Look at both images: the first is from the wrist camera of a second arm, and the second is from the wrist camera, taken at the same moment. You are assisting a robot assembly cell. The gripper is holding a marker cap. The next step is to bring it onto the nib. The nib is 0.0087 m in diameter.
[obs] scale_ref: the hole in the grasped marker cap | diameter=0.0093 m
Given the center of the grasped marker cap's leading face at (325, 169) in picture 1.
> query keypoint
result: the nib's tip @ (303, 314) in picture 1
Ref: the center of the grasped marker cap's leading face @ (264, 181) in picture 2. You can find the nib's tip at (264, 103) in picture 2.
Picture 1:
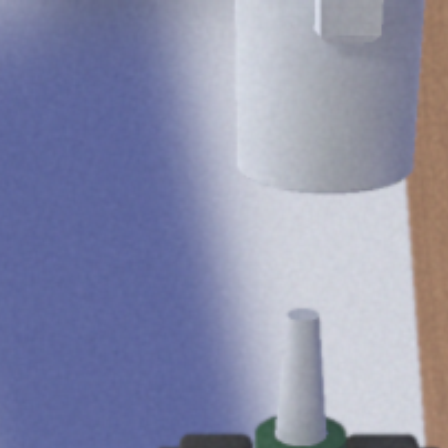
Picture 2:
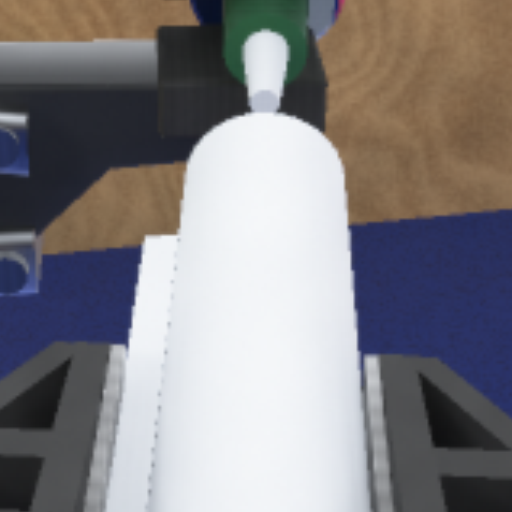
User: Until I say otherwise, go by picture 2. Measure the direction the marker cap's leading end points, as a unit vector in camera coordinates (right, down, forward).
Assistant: [0.07, -0.52, 0.85]
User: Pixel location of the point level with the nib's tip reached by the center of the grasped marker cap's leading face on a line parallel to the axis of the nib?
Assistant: (265, 117)
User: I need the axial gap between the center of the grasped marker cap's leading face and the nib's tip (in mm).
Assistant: 11.3
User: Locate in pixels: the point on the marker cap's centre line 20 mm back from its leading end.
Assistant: (261, 326)
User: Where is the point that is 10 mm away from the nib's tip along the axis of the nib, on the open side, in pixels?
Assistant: (263, 158)
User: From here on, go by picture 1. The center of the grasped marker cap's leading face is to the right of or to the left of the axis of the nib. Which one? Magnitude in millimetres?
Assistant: 1.4 mm right
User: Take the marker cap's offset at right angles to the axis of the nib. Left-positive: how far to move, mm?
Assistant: 1.4 mm
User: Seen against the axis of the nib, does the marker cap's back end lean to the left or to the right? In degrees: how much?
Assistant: 0.0°
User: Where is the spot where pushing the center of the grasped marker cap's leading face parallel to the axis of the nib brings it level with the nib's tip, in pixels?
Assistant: (321, 313)
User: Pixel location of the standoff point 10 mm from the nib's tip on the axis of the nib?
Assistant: (305, 187)
